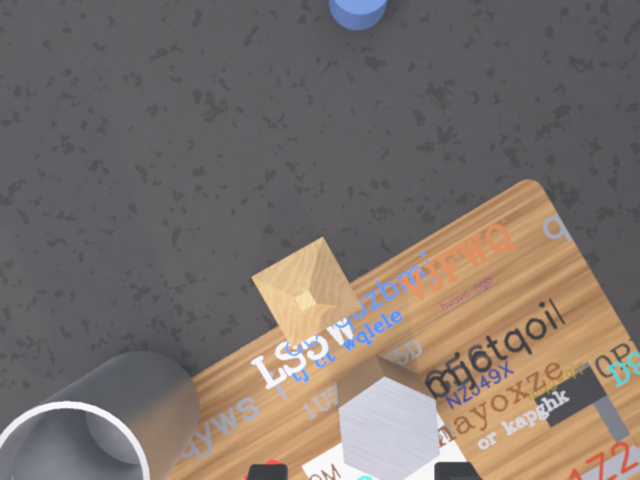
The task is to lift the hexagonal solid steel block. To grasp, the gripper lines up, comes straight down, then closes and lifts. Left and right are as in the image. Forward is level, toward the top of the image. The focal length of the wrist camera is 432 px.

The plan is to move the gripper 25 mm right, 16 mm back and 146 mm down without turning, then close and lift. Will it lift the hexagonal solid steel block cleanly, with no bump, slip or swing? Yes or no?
No
